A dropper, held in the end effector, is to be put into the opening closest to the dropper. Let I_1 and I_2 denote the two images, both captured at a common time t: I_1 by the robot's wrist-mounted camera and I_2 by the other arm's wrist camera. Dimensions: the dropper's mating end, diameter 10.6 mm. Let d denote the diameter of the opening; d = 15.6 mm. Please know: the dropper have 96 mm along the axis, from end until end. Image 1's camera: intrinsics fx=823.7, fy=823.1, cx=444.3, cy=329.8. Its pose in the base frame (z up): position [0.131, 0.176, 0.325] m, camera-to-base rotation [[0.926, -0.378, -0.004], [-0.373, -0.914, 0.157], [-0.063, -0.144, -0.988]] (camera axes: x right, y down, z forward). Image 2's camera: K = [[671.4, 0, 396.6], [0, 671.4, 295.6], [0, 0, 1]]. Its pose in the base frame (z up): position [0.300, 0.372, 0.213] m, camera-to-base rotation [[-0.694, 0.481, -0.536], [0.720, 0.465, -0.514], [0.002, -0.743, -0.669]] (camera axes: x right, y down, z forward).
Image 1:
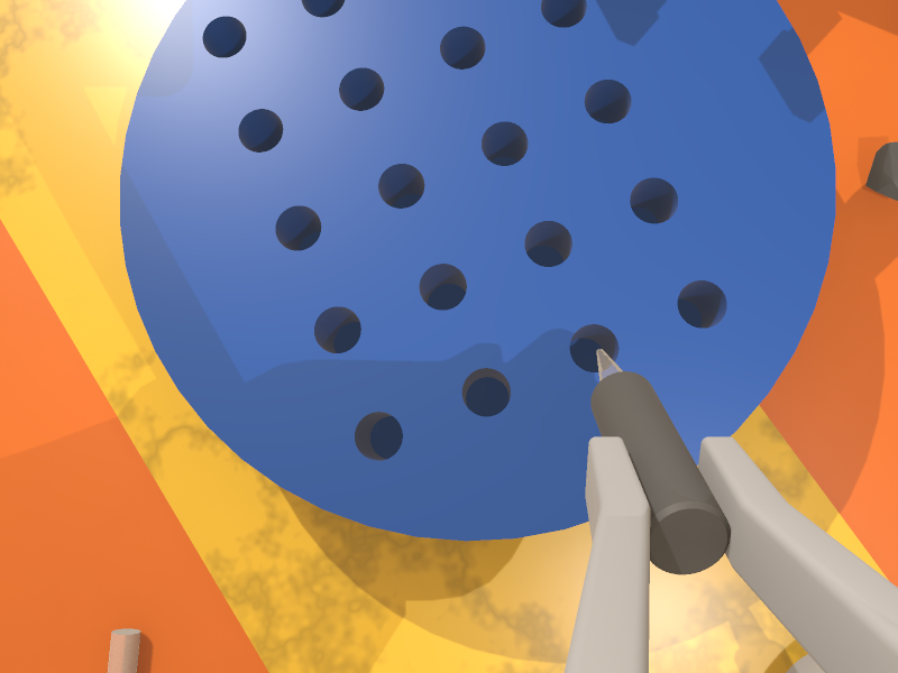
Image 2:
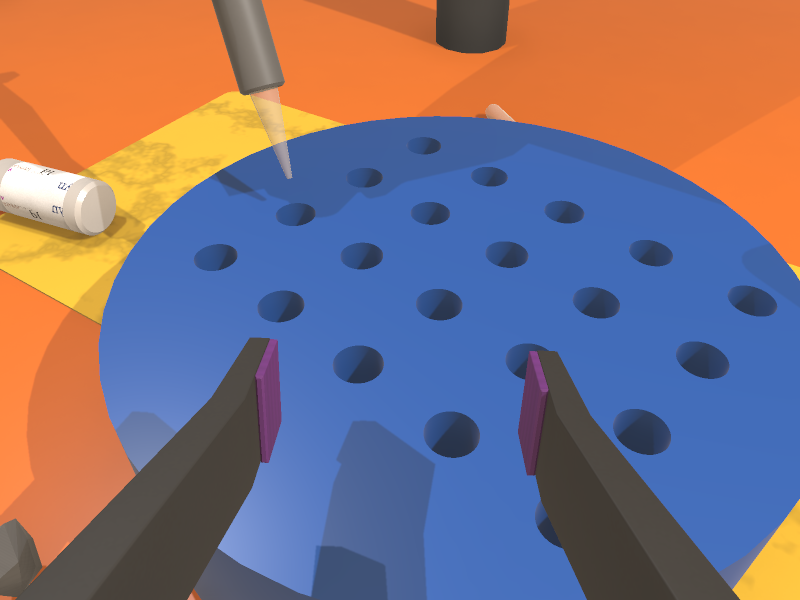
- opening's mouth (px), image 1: [594, 348]
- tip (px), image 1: [600, 351]
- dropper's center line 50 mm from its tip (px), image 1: [636, 429]
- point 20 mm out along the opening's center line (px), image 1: [602, 340]
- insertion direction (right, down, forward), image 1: [0.06, 0.14, 0.99]
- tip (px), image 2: [289, 178]
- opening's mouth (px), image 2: [295, 214]
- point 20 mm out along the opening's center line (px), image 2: [290, 169]
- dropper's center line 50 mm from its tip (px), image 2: [249, 41]
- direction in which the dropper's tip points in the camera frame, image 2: [0.25, 0.93, 0.27]
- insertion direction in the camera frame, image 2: [0.00, 0.74, 0.67]
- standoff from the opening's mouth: 14.7 mm
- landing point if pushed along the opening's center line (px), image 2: [293, 210]
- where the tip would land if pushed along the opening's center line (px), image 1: [594, 357]
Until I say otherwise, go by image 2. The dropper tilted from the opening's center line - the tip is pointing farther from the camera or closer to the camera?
closer
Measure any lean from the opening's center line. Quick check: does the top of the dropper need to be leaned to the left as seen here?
No.
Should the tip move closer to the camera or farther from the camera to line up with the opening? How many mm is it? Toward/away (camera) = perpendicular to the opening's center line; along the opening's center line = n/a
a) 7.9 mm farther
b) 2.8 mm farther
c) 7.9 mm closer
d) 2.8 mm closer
d
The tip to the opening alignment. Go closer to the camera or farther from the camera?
closer
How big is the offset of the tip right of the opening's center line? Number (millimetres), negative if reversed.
-0.7
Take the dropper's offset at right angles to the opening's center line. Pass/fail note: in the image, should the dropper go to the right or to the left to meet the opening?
To the right
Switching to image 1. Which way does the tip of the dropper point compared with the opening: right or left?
Left
